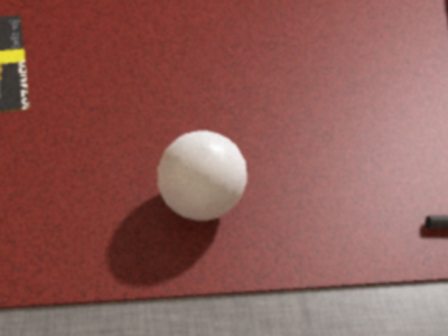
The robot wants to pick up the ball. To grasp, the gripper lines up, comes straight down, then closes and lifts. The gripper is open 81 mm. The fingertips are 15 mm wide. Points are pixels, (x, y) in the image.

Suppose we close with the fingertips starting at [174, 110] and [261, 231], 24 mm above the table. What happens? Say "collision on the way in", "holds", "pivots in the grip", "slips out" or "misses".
holds
